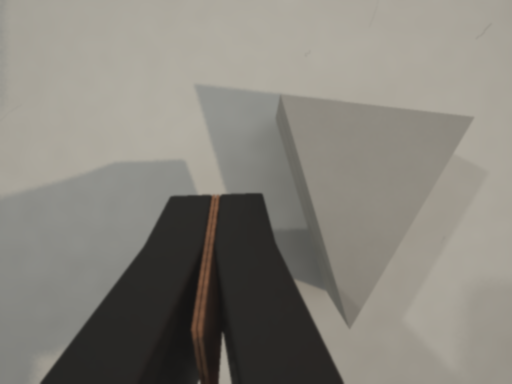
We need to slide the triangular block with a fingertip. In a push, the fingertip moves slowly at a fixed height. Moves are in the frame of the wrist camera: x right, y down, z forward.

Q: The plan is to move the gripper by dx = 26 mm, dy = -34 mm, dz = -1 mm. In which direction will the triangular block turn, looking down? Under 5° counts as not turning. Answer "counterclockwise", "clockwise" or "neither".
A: clockwise

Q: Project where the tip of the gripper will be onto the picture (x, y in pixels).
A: (332, 88)

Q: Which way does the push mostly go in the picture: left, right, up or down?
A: up

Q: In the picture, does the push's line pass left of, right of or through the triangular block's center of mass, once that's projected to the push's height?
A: Left of it
